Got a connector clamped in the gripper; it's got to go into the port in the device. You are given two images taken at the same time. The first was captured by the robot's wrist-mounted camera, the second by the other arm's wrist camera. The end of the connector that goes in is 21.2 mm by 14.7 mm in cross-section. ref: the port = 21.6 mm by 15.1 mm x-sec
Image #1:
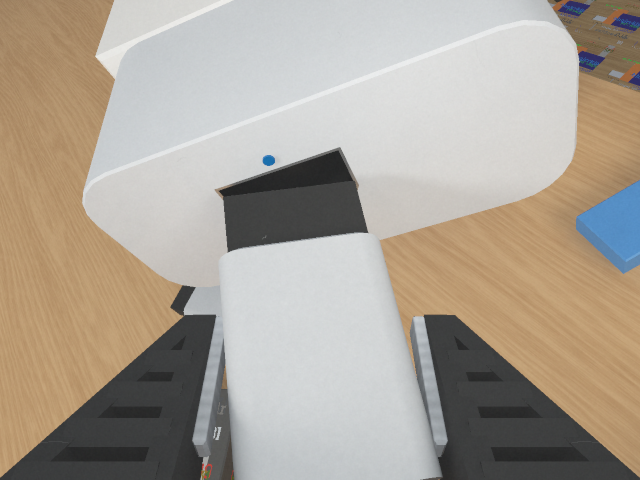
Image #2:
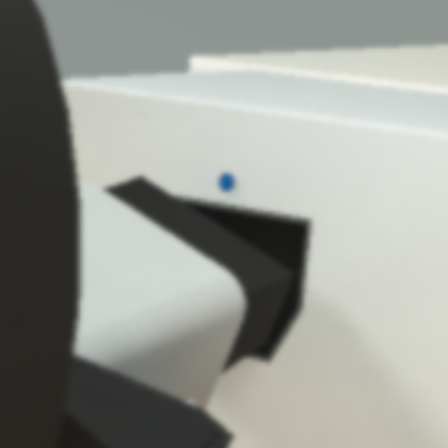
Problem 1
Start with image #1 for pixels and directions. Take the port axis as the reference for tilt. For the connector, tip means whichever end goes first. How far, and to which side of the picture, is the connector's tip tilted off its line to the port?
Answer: 6° to the left

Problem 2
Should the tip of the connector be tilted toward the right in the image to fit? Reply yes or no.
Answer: yes

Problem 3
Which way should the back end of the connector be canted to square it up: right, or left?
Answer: It should be canted left.

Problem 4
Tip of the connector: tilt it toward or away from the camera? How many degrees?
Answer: Away, 6°

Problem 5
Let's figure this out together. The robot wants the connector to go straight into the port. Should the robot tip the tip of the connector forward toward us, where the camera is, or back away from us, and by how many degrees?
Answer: Back away from us, 6 degrees.

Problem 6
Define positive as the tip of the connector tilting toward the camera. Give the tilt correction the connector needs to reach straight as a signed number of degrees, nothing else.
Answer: -6

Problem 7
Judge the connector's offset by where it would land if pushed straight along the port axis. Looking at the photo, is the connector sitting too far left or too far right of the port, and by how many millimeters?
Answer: Too far left, 0.8 mm

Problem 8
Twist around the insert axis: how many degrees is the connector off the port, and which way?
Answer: 22°, clockwise

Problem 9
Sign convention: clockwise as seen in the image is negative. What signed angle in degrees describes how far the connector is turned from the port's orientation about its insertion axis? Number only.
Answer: -22
